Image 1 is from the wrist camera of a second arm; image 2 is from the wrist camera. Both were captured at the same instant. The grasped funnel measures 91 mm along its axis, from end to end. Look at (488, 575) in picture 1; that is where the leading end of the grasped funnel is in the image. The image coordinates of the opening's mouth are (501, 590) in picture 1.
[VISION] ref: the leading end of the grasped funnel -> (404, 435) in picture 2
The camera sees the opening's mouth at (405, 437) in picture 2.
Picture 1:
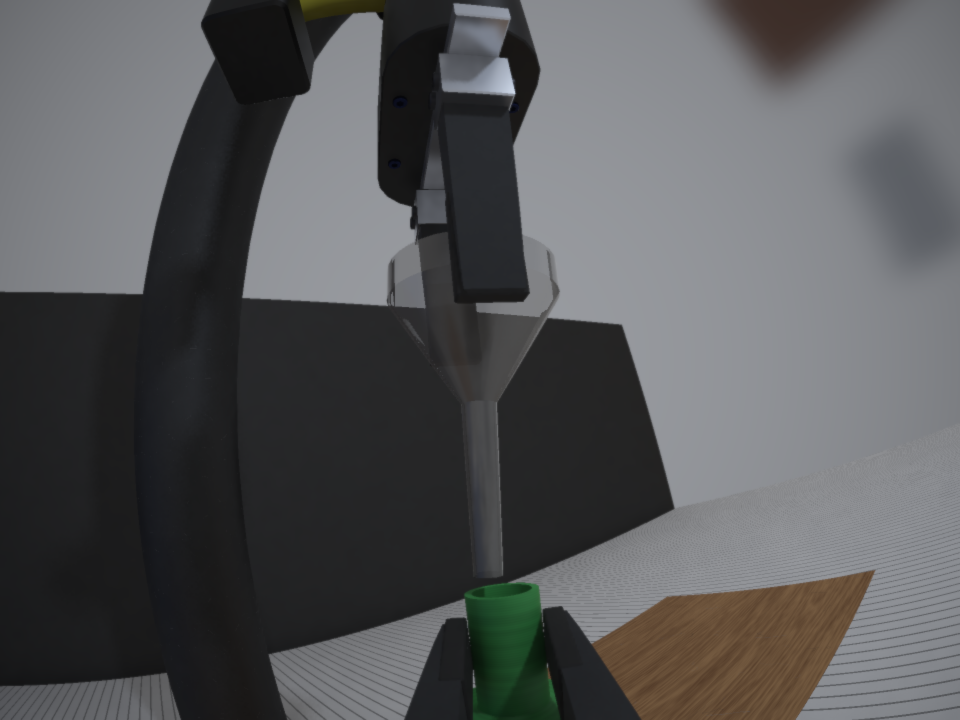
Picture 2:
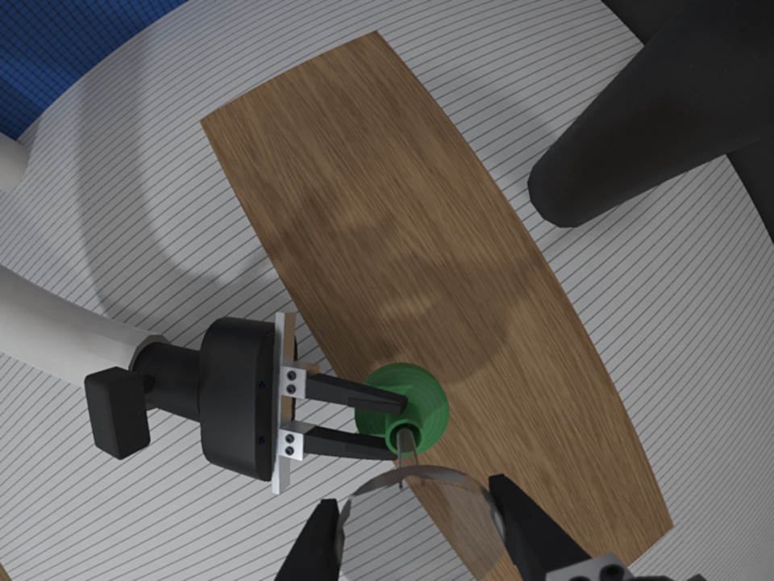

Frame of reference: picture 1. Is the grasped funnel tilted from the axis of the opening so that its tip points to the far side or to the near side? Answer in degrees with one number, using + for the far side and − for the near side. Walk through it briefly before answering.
If it were straight, the grasped funnel would be seen about 80° from end-on
It's seen about 81° from end-on
Its rear end leans 81 - 80 = 1° to the far side, so its tip points to the near side
So: -1

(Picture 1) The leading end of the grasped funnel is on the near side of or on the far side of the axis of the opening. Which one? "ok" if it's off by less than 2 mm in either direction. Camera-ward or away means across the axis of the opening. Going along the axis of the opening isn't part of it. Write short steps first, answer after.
Picture 1: tip at (488, 575), opening at (501, 590)
Picture 2: tip at (404, 435), opening at (405, 437)
Let g be the gap along the axis, d the offset away from picture 1's camera, and s the offset to the right in picture 1
s ≈ -3.2 mm
In picture 1 it looks 4.7 mm out along the axis: 0.98 g + 0.2 d = 4.7
In picture 2 it looks -0.2 mm across the axis (right is positive): 0.98 d - 0.21 s = -0.2
Solving: g = 5.0 mm, d = -0.9 mm
So: ok

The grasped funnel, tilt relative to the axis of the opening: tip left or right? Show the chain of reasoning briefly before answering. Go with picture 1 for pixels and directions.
Tip at (488, 575)
50 mm back along its center line: (478, 400)
If it were straight, that would be at (469, 400)
The difference has a component of 9.4 px right
At about 3.49 px/mm, that's 9.4 / 3.49 = 2.7 mm
Its rear end leans asin(2.7 / 50) = 3° that way, so its tip points left
So: Left

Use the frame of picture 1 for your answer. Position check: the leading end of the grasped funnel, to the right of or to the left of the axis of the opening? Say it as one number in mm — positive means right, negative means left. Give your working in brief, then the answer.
Tip at (488, 575), opening at (501, 590)
Gap along the axis ≈ 4.9 mm
Pushed straight in, it lands at (490, 592)
Its miss has a component of 11.5 px left
Scale that way ≈ 3.6 px/mm
Offset = 11.5 / 3.6 = 3.2 mm
So: -3.2
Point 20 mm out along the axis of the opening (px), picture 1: (493, 521)
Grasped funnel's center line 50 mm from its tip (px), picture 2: (412, 486)
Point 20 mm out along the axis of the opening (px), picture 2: (407, 452)
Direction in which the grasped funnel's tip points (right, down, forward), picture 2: [-0.02, -0.06, 1.00]
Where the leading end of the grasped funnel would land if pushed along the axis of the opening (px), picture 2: (404, 432)
